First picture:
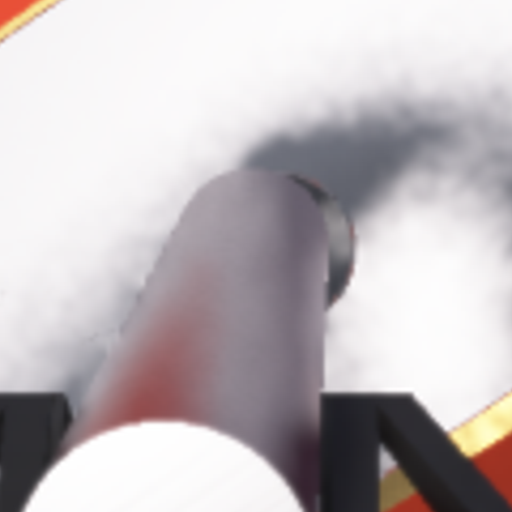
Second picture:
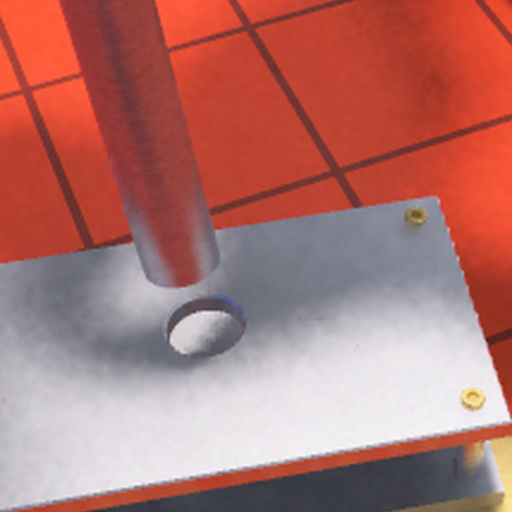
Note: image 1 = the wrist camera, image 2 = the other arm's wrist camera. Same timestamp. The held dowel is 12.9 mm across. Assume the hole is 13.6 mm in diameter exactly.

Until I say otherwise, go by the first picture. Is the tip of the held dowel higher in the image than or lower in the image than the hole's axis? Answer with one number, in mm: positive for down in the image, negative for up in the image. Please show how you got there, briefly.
Leading end at (251, 244), hole at (279, 248)
Gap along the axis ≈ 18.3 mm
Pushed straight in, it lands at (288, 226)
Its miss has a component of 22.4 px up in the image
Scale that way ≈ 10.8 px/mm
Offset = 22.4 / 10.8 = 2.1 mm
=> -2.1
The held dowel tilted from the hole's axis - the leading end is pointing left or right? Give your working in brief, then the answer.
Leading end at (251, 244)
50 mm back along its center line: (214, 384)
If it were straight, that would be at (94, 320)
The difference has a component of 117.1 px right
At about 16.47 px/mm, that's 117.1 / 16.47 = 7.1 mm
Its tail end leans asin(7.1 / 50) = 8° that way, so its leading end points left
=> Left
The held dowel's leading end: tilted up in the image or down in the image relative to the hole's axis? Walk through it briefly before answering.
Leading end at (251, 244)
50 mm back along its center line: (214, 384)
If it were straight, that would be at (94, 320)
The difference has a component of 63.4 px down in the image
At about 16.88 px/mm, that's 63.4 / 16.88 = 3.8 mm
Its tail end leans asin(3.8 / 50) = 4° that way, so its leading end points up in the image
=> Up
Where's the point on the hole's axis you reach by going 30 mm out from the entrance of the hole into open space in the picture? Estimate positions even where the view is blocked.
(212, 284)
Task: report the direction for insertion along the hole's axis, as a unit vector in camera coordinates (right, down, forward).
[0.14, 0.01, 0.99]
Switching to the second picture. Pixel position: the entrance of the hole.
(204, 325)
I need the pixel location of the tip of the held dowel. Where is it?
(181, 261)
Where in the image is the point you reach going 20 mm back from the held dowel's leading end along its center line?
(154, 164)
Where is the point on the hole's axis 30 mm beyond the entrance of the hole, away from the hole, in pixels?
(183, 205)
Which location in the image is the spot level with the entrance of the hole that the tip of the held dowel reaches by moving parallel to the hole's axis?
(194, 332)
